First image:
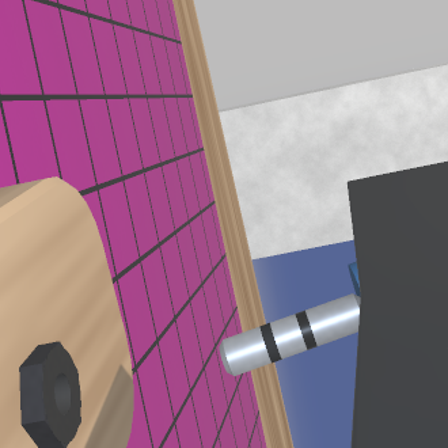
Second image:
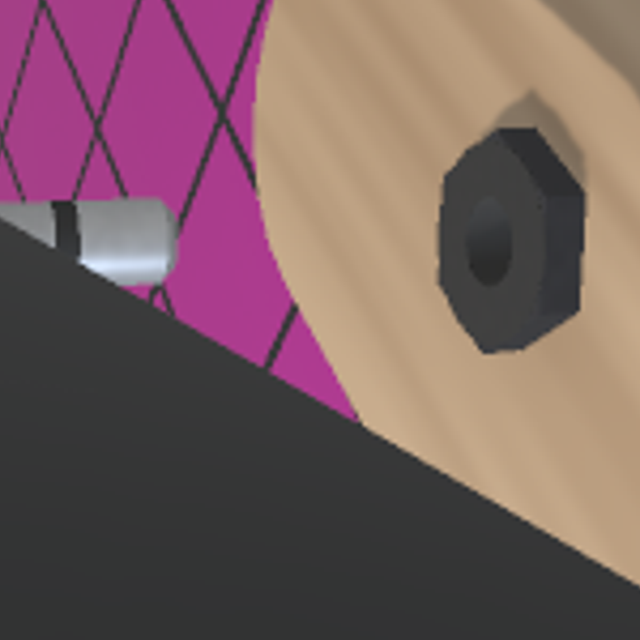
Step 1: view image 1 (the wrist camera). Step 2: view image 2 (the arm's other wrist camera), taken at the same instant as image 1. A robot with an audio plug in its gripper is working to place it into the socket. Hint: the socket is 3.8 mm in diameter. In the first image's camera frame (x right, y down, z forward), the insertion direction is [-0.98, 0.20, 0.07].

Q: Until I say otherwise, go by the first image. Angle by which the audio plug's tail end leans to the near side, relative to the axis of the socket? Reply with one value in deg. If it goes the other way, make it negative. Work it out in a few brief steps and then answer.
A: Leading end at [223, 359]
10 mm back along its center line: [324, 323]
If it were straight, that would be at [328, 340]
The difference has a component of 0.9 px to the far side
At about 0.92 px/mm, that's 0.9 / 0.92 = 1.0 mm
Its tail end leans asin(1.0 / 10) = 6° that way, so its leading end points to the near side
Answer: -6
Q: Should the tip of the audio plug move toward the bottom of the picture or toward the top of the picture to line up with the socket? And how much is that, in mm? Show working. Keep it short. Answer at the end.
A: Leading end at [223, 359], socket at [62, 393]
Gap along the axis ≈ 15.2 mm
Pushed straight in, it lands at [67, 389]
Its miss has a component of 4.0 px toward the top of the picture
Scale that way ≈ 11.06 px/mm
Offset = 4.0 / 11.06 = 0.4 mm
Answer: down, 0.4 mm
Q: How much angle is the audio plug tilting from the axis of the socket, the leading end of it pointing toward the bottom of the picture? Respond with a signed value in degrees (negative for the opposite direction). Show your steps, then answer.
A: Leading end at [223, 359]
10 mm back along its center line: [324, 323]
If it were straight, that would be at [328, 340]
The difference has a component of 16.9 px toward the top of the picture
At about 11.05 px/mm, that's 16.9 / 11.05 = 1.5 mm
Its tail end leans asin(1.5 / 10) = 9° that way, so its leading end points toward the bottom of the picture
Answer: 9
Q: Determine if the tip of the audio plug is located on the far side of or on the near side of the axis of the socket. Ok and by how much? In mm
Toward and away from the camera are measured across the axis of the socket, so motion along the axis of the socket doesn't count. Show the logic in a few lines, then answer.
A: The first image: leading end at [223, 359], socket at [62, 393]
The second image: leading end at [170, 240], socket at [489, 242]
Let g be the gap along the axis, d the offset away from the first image's camera, and s the offset downward in the first image
s ≈ -0.4 mm
In the first image it looks 14.6 mm out along the axis: 0.93 g + 0.38 d = 14.6
In the second image it looks -1.0 mm across the axis (down is positive): -0.89 d - 0.45 s = -1.0
Solving: g = 15.2 mm, d = 1.3 mm
Answer: far side, 1.3 mm
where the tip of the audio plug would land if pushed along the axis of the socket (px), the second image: [478, 220]
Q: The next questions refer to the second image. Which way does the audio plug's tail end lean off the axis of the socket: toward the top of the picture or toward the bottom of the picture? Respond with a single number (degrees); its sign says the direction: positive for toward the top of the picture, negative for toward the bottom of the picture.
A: 1
